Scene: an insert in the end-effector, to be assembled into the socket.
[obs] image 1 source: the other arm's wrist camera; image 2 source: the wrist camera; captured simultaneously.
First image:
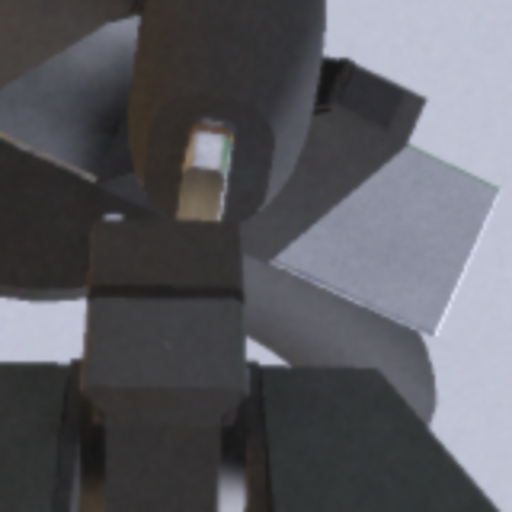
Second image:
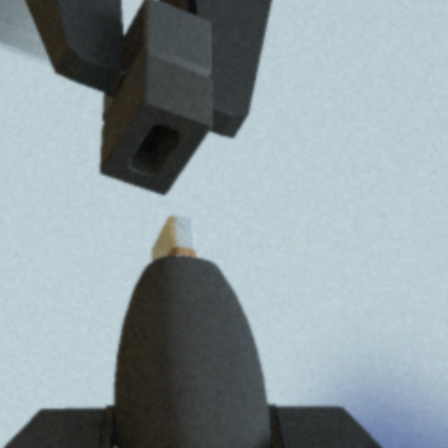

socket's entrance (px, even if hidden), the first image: (166, 308)
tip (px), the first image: (199, 211)
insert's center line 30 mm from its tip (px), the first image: (229, 53)
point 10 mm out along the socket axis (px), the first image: (167, 241)
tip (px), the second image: (171, 235)
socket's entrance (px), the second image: (154, 151)
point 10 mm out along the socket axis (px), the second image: (153, 201)
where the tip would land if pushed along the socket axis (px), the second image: (171, 154)
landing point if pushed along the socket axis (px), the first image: (199, 313)
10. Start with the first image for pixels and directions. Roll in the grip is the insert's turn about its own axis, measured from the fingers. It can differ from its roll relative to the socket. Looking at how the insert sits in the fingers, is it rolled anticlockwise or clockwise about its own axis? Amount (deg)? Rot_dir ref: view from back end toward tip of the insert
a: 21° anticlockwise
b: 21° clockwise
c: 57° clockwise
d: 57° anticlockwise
b
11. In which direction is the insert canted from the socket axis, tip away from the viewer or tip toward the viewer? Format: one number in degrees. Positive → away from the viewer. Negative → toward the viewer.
0
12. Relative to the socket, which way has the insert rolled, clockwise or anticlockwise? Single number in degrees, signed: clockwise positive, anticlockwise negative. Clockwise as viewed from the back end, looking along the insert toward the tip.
-6
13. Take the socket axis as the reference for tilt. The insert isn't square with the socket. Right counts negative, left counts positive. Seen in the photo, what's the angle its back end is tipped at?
-5°
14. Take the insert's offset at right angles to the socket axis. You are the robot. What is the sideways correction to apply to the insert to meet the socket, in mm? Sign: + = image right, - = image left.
-3 mm
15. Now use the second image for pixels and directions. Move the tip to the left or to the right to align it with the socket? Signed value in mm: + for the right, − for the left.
-2
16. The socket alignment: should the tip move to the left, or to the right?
left
